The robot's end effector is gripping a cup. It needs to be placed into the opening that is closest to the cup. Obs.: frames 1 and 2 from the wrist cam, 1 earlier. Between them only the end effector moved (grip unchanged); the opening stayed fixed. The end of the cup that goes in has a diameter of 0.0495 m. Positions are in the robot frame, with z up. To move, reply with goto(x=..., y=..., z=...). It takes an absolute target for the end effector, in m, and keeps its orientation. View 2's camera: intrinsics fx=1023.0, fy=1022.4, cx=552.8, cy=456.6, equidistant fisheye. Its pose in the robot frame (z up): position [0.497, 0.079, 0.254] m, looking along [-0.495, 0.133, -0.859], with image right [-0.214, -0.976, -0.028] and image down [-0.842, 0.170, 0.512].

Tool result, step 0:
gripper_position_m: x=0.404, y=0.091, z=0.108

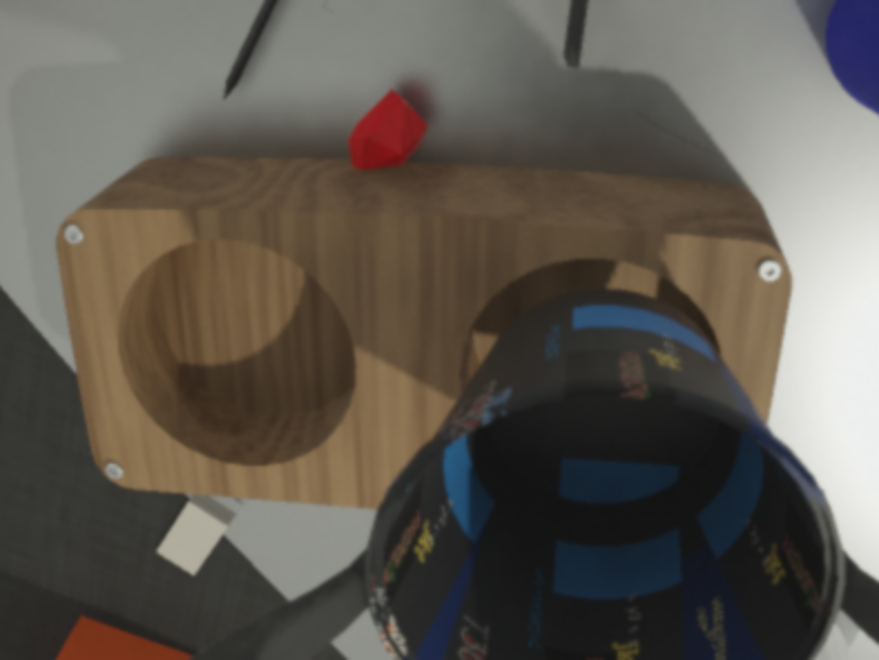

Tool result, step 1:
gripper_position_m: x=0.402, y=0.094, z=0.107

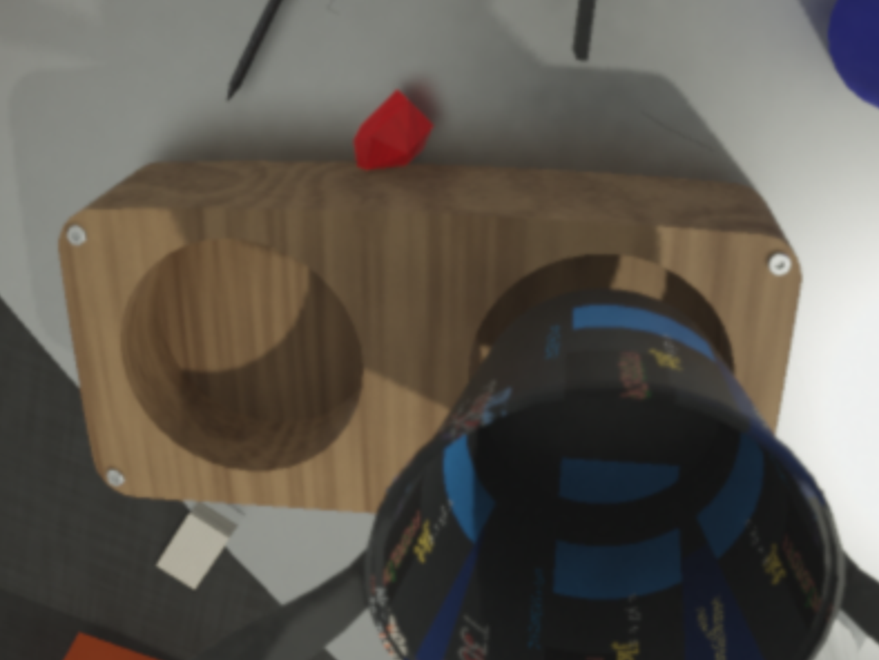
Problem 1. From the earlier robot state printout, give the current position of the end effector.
x=0.402, y=0.094, z=0.107

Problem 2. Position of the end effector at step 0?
x=0.404, y=0.091, z=0.108

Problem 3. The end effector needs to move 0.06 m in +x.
goto(x=0.462, y=0.094, z=0.107)
